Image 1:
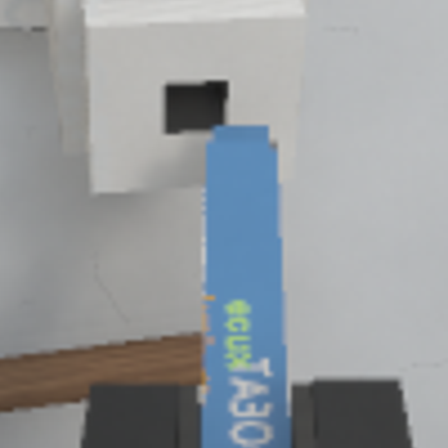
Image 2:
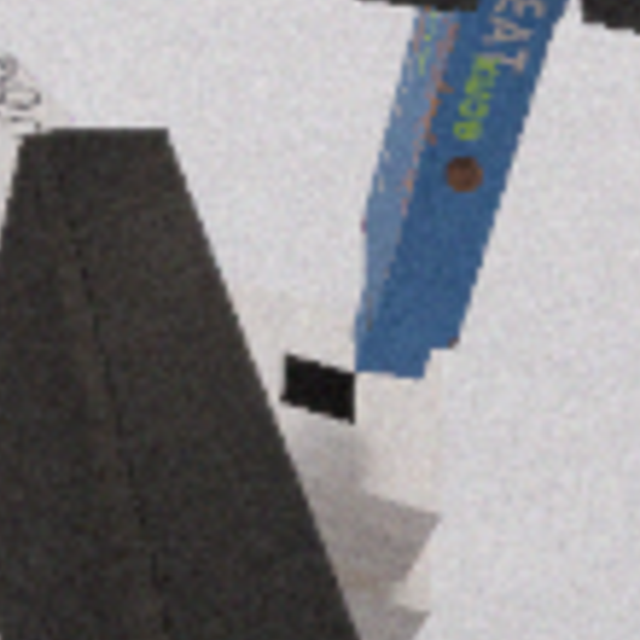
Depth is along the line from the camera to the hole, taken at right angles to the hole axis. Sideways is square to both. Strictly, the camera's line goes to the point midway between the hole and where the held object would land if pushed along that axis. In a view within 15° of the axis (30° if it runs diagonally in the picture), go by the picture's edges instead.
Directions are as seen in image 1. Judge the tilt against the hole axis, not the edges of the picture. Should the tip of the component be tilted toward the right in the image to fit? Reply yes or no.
no

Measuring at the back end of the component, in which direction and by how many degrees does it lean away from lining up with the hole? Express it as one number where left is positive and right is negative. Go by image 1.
+8°

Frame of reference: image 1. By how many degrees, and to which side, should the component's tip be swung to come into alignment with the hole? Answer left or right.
8 degrees, left

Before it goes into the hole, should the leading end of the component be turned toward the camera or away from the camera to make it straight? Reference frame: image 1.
toward

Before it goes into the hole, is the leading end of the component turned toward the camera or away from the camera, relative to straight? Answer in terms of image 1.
away

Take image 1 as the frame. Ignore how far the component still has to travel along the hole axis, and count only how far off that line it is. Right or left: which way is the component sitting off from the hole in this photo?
right

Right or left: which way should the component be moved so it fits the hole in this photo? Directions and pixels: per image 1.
left

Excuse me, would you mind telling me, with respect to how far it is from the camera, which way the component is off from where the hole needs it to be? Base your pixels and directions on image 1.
Too far from the camera

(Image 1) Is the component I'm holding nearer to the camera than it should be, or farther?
It's farther than it should be.
